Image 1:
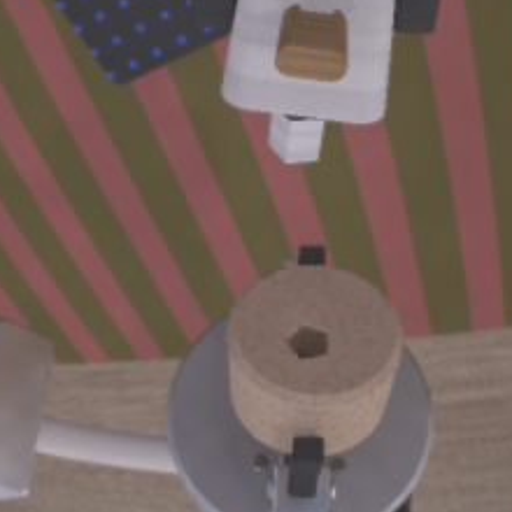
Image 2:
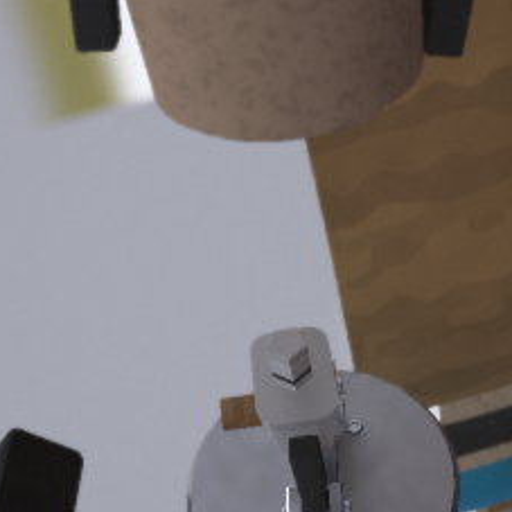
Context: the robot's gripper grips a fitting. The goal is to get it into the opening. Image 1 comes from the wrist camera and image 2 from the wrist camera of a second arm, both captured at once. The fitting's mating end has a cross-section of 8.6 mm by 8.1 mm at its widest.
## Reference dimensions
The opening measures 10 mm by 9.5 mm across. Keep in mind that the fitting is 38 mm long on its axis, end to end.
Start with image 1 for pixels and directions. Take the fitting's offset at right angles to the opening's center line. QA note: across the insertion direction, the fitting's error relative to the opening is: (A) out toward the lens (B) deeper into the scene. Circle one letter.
A

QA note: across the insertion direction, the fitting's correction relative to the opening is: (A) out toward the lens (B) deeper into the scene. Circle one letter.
B

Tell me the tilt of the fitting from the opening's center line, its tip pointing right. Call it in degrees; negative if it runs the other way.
-4

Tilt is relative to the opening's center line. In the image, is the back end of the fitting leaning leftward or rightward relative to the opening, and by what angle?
Rightward, 4°

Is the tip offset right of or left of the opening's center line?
left

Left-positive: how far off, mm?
5.2 mm

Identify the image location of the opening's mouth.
x=308, y=340

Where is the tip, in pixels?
x=295, y=148

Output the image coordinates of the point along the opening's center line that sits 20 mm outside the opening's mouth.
x=314, y=284

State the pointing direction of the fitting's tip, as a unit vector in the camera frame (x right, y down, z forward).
[-0.09, 0.70, 0.71]

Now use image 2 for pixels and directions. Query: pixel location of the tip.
x=286, y=342

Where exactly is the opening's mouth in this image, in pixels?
x=259, y=80

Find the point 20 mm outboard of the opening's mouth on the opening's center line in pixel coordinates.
x=278, y=181

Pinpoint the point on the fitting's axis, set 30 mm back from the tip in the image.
x=300, y=408

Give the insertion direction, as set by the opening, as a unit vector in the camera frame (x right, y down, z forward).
[-0.19, -0.71, -0.68]

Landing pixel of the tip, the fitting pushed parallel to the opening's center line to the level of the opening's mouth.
x=235, y=102

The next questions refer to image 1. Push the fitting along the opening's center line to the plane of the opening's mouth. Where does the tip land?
x=284, y=353
